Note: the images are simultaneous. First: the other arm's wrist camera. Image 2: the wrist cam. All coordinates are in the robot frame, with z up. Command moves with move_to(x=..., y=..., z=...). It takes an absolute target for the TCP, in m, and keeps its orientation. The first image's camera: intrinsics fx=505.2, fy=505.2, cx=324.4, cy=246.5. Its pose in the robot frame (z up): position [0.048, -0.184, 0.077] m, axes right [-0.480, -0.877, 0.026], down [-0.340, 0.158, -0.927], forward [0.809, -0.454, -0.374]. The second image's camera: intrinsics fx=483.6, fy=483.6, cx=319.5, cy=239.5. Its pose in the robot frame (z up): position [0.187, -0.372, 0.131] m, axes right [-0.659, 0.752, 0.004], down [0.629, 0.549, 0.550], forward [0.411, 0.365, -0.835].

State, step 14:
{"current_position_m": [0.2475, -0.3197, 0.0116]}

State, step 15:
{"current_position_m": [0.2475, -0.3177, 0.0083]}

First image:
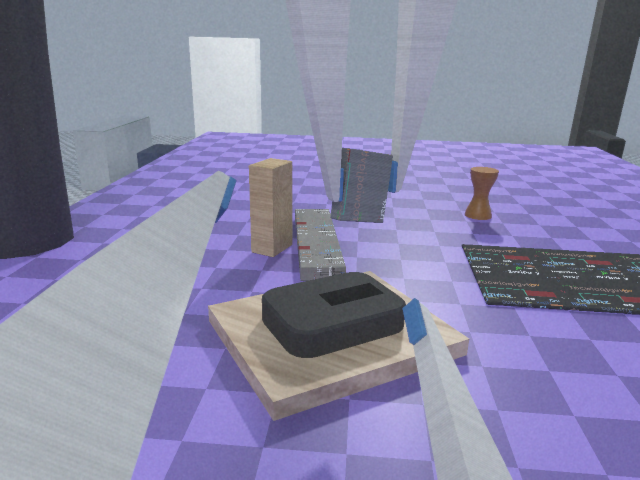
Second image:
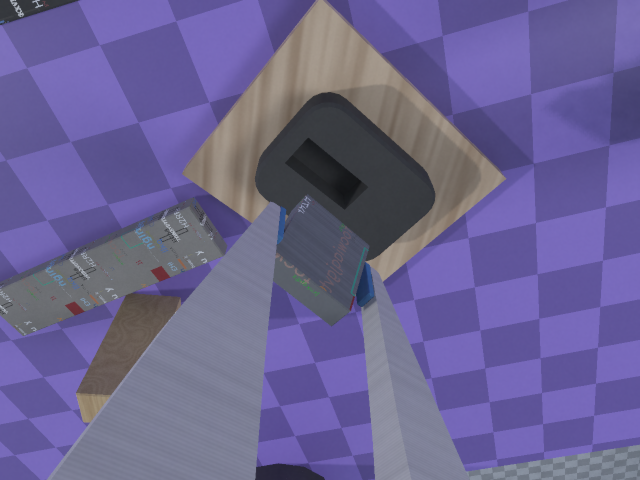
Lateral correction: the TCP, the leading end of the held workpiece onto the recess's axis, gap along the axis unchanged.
move_to(x=0.2486, y=-0.3175, z=0.0083)
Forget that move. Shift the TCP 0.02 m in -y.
move_to(x=0.2475, y=-0.3377, z=0.0083)
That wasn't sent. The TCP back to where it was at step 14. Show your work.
Now at [0.2475, -0.3177, 0.0083]
Move by [0.0000, -0.0020, 0.0033]
x: 0.2475 + 0.0000 = 0.2475
y: -0.3177 - 0.0020 = -0.3197
z: 0.0083 + 0.0033 = 0.0116
So: move_to(x=0.2475, y=-0.3197, z=0.0116)
